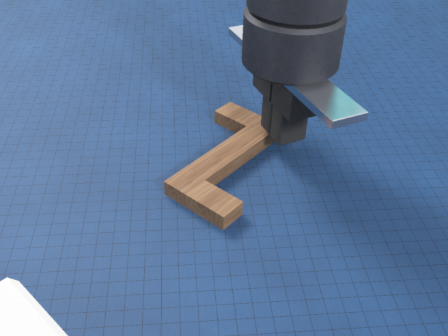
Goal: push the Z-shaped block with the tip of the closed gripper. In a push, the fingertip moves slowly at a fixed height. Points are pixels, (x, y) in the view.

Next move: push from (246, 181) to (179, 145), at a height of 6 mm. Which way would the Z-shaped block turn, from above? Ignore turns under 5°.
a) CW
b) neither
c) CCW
a
